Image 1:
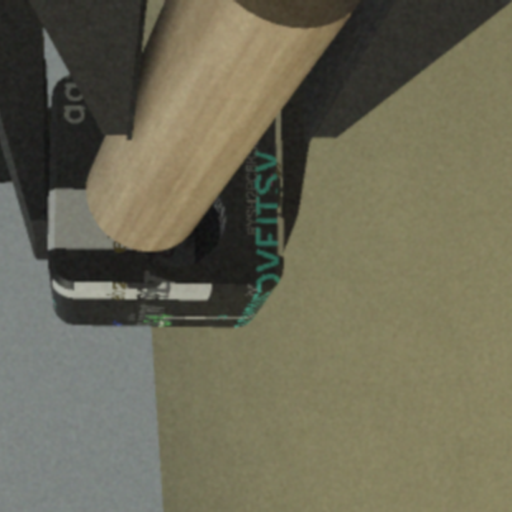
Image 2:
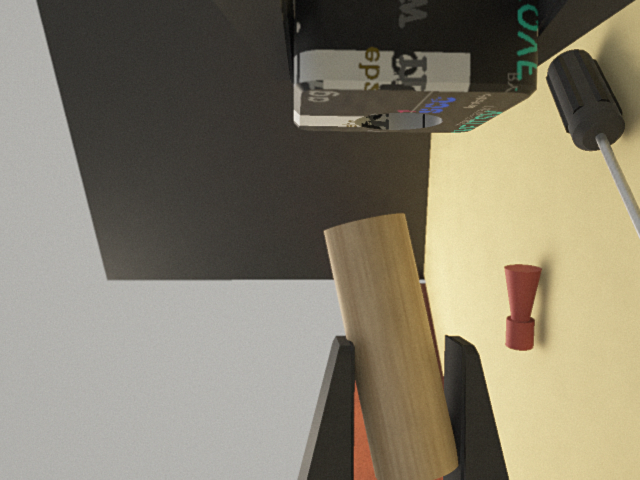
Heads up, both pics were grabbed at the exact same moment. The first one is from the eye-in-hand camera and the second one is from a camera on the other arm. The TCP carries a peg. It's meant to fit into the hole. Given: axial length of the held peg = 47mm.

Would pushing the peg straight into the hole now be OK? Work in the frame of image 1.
Not yet. Swing the peg's rear end 11 degrees left and 8 degrees toward the camera, pivoting on its tip. Shift the peg 4.7 mm right and 5.3 mm away from the camera. Then push it straight in.
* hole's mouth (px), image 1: (173, 216)
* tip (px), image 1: (143, 196)
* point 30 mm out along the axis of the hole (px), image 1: (194, 131)
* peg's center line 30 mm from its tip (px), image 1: (219, 65)
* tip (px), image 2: (364, 223)
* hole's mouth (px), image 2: (398, 122)
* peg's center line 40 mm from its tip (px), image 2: (408, 429)
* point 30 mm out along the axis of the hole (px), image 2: (396, 282)
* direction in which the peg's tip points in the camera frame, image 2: [-0.20, -0.98, 0.08]
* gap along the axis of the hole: 18.9 mm
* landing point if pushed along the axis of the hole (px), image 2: (365, 125)
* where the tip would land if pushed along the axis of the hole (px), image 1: (136, 242)
